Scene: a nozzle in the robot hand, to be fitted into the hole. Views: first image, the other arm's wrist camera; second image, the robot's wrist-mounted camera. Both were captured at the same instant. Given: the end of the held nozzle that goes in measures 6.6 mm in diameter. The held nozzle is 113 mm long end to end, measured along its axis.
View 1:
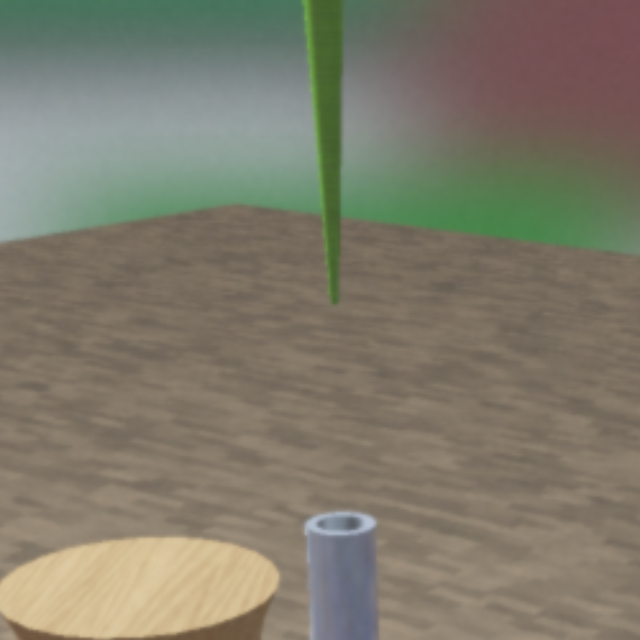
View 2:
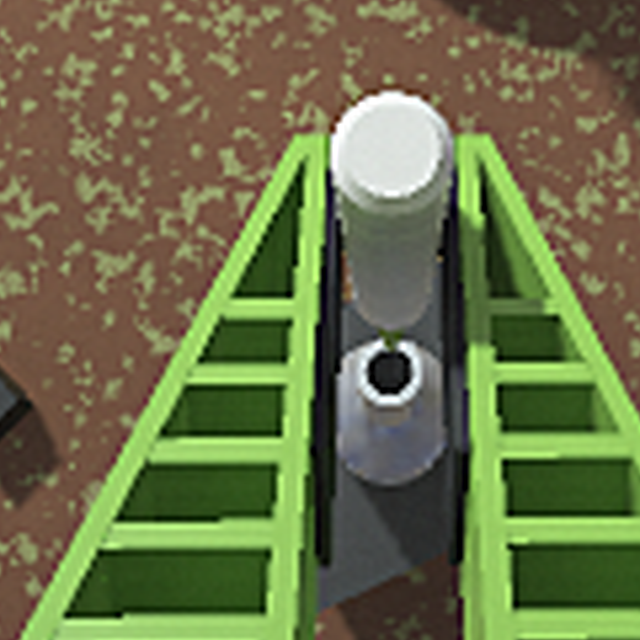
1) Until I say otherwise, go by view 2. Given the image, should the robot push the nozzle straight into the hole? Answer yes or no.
Yes. It's lined up and straight, so push it straight in.
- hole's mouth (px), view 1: (340, 523)
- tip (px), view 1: (334, 303)
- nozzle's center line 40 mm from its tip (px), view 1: (324, 22)
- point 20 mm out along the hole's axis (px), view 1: (336, 401)
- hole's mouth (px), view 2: (389, 371)
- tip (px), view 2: (391, 348)
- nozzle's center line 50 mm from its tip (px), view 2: (391, 294)
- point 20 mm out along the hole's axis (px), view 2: (389, 358)
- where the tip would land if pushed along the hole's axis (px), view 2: (391, 373)
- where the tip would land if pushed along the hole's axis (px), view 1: (343, 523)
